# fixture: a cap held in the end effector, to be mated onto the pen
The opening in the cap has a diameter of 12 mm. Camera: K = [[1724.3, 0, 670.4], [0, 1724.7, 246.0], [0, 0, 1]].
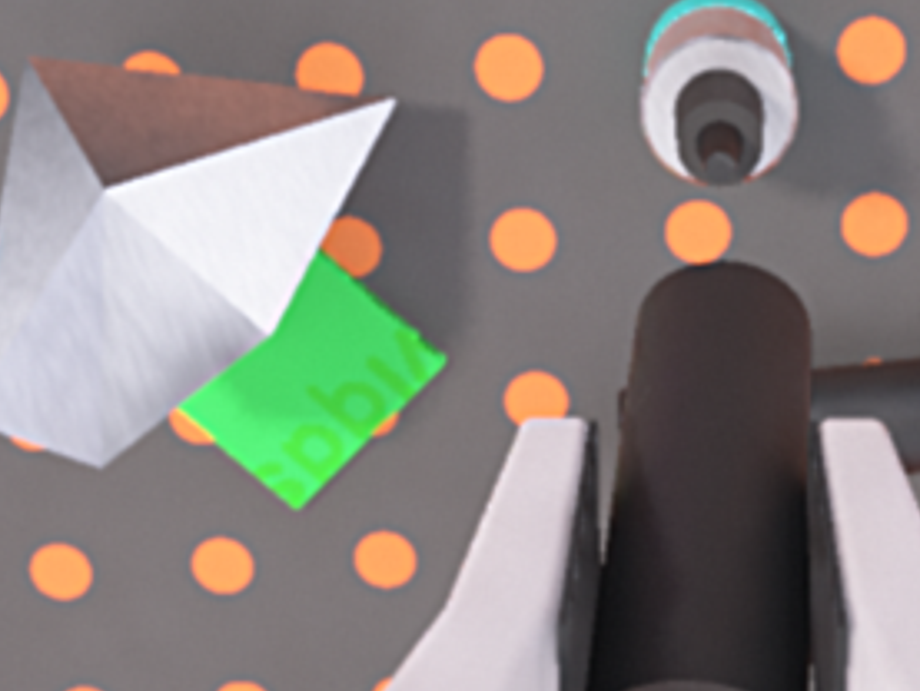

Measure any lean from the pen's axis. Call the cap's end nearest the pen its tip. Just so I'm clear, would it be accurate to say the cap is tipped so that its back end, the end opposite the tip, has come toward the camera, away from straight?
No
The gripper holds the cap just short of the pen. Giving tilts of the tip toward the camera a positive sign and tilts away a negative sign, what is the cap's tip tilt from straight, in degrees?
+17°
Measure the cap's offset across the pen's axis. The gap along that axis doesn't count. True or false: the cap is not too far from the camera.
False
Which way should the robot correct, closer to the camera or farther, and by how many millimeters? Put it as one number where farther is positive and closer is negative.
-7.7 mm
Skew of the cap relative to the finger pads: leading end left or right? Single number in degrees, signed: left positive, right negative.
-3
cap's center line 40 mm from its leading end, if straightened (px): (729, 538)
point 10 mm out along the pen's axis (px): (721, 195)
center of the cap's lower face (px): (723, 329)
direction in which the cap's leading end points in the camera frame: [0.07, -0.57, 0.82]
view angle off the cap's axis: 38°
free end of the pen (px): (720, 167)
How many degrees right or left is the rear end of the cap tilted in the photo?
4° left.
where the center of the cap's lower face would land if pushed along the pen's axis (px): (721, 239)
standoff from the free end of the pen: 26.5 mm
